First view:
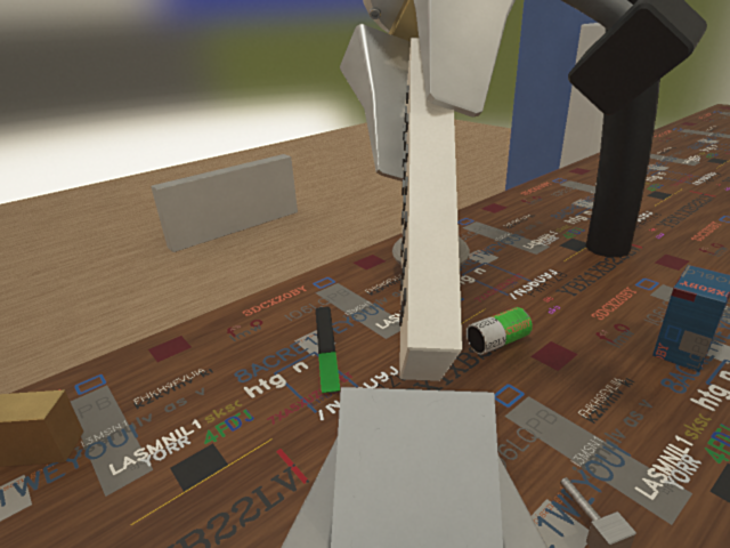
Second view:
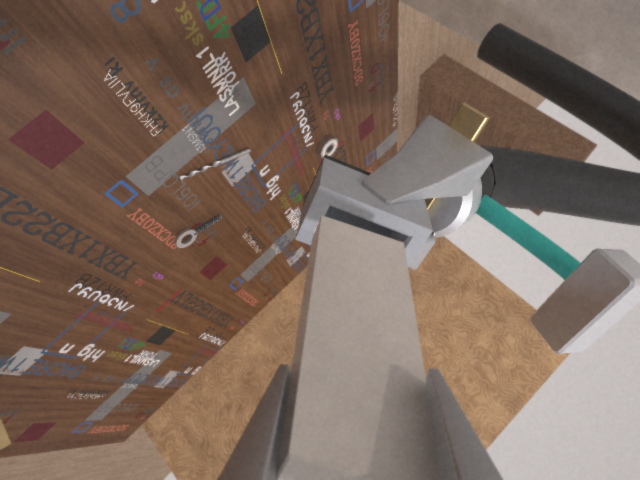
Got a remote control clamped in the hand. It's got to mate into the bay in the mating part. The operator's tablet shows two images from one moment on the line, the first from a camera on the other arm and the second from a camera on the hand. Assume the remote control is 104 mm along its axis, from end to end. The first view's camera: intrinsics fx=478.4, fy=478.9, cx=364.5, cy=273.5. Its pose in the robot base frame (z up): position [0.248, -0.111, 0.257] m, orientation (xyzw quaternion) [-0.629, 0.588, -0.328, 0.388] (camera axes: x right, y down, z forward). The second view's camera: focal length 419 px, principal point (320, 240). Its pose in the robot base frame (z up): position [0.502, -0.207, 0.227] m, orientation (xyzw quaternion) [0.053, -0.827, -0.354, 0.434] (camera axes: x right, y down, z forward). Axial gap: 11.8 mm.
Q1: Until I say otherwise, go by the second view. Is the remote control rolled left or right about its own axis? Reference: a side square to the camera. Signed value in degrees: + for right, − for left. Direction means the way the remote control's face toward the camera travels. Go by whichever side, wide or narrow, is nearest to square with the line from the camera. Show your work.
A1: Across its tip, its midline runs from (318, 227) to (396, 252)
Square to the camera, that would run from (316, 240) to (400, 240)
So it's rolled about 22° right
Answer: 22

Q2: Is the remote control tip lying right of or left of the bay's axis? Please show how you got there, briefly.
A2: Tip at (357, 240), bay at (362, 235)
Gap along the axis ≈ 11.8 mm
Pushed straight in, it lands at (357, 225)
Its miss has a component of 4.9 px left
Scale that way ≈ 2.15 px/mm
Offset = 4.9 / 2.15 = 2.3 mm
Answer: Left

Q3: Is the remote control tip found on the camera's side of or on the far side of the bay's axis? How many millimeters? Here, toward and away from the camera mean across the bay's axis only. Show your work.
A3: The second view: tip at (357, 240), bay at (362, 235)
The first view: tip at (426, 367), bay at (413, 408)
Let g be the gap along the axis, d the offset away from the second view's camera, and s the offset to the right in the second view
s ≈ -2.3 mm
In the second view it looks 2.1 mm out along the axis: 0.55 g + 0.83 d + 0.01 s = 2.1
In the first view it looks 11.1 mm out along the axis: 0.99 g + 0.06 d + 0.12 s = 11.1
Solving: g = 11.8 mm, d = -5.3 mm
Answer: Camera's side, 5.3 mm

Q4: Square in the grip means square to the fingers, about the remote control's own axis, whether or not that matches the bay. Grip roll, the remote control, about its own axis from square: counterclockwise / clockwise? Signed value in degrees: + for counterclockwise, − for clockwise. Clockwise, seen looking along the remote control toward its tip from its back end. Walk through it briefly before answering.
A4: Across its tip, its midline runs from (318, 227) to (396, 252)
Square in the fingers, that would run from (315, 239) to (400, 240)
So it's rolled about 21° clockwise
Answer: -21

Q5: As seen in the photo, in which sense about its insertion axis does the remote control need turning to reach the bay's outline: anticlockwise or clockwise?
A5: clockwise

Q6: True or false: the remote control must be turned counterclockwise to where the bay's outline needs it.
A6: False

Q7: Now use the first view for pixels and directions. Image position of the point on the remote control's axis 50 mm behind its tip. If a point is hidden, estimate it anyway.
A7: (425, 211)

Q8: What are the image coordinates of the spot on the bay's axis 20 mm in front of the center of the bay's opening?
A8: (413, 334)

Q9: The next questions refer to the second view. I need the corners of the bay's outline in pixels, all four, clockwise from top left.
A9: (329, 206), (408, 237), (393, 261), (317, 232)

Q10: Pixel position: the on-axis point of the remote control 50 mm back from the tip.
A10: (357, 322)

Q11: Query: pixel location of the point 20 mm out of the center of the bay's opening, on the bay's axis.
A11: (363, 260)

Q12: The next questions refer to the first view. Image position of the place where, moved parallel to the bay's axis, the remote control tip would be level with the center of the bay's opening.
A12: (426, 411)

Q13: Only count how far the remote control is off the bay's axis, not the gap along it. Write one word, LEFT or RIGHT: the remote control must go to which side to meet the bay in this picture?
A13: LEFT

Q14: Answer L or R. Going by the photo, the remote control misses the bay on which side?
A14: R
